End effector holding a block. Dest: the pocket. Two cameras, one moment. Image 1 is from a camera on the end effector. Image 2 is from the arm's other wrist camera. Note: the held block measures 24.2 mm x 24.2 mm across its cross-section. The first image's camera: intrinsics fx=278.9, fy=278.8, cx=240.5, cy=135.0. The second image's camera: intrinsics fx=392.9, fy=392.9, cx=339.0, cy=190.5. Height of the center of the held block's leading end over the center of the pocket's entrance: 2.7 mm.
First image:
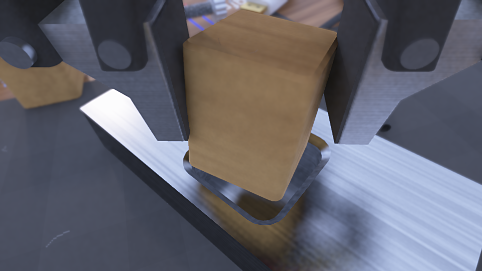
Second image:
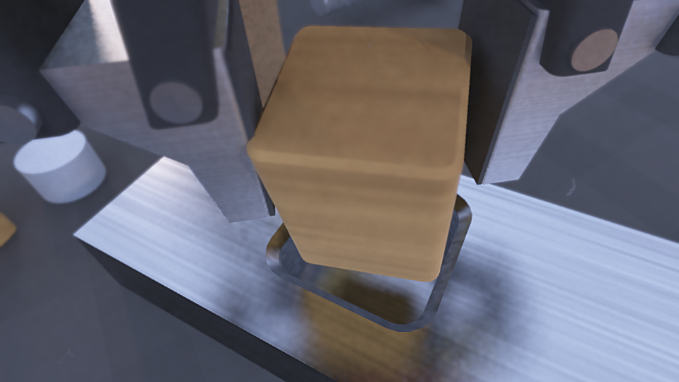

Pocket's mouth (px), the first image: (256, 154)
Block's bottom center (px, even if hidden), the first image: (251, 153)
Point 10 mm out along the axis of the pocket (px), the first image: (256, 129)
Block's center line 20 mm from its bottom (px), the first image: (261, 86)
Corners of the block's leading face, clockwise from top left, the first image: (232, 117), (304, 143), (276, 202), (190, 164)
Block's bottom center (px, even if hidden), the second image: (377, 212)
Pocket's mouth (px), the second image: (371, 230)
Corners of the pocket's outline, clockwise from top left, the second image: (340, 160), (466, 203), (415, 328), (267, 259)
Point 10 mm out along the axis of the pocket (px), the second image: (372, 194)
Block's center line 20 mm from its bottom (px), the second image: (370, 143)
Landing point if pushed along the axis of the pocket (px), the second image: (377, 221)
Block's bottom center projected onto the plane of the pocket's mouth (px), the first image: (251, 159)

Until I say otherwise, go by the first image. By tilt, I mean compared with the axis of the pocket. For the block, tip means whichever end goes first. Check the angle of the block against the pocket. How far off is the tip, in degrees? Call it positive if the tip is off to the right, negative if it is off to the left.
-7°

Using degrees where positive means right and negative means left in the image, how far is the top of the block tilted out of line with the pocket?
7°

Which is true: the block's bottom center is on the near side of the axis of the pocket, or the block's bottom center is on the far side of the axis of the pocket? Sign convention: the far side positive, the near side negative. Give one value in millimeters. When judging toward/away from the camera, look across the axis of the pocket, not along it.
-1.6

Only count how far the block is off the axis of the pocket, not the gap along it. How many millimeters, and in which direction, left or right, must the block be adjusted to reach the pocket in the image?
1.5 mm, right

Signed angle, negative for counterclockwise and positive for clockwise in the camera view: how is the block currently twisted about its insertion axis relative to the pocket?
-14°

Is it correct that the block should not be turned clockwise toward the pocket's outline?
No

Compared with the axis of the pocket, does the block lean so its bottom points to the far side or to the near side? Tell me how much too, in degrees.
7° to the near side

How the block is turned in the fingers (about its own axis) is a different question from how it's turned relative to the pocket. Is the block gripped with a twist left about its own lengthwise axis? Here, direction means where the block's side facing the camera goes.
Yes

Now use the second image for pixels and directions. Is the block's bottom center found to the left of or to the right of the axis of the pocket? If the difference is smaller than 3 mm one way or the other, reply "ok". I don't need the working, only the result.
ok

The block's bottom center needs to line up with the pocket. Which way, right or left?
Left
